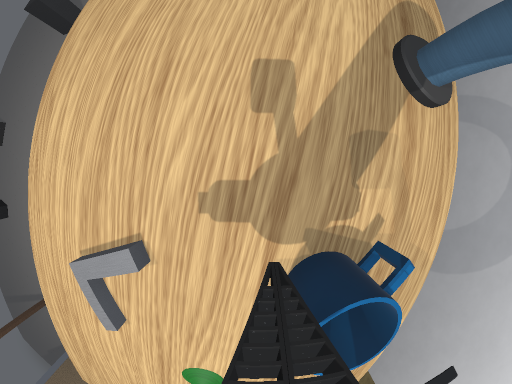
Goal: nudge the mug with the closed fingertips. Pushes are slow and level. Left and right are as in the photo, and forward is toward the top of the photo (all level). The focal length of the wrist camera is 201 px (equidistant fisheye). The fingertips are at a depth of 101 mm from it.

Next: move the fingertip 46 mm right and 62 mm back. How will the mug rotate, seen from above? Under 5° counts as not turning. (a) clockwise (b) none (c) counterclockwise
c

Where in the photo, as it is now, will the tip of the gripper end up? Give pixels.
[334, 337]

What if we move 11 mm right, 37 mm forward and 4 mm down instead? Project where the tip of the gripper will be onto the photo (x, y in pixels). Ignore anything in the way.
[296, 198]

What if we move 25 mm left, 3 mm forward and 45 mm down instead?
[234, 236]

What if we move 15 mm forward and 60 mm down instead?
[267, 216]

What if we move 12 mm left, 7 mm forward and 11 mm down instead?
[252, 248]

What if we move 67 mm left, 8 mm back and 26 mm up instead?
[136, 297]

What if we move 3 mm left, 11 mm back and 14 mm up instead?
[268, 299]

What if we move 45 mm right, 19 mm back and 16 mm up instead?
[357, 304]
